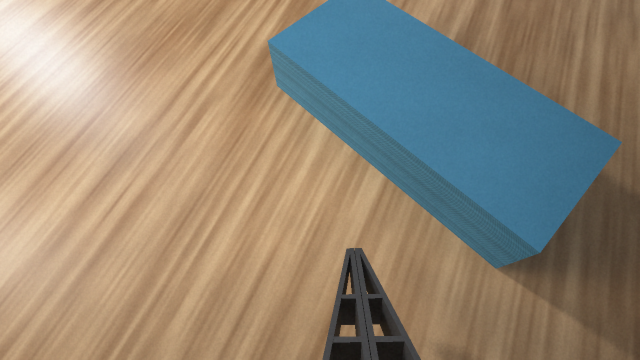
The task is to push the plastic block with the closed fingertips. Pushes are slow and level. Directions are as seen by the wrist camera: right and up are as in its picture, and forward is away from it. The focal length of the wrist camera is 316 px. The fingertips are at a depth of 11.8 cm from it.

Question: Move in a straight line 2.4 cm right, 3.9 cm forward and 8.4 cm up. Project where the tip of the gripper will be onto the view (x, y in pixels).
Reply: (394, 68)

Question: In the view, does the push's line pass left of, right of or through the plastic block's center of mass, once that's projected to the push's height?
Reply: Left of it

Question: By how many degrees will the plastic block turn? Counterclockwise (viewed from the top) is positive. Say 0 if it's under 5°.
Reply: -28

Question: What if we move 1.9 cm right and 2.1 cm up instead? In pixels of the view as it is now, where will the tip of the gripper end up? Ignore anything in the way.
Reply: (405, 199)

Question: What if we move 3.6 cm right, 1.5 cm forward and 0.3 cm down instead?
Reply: (436, 255)
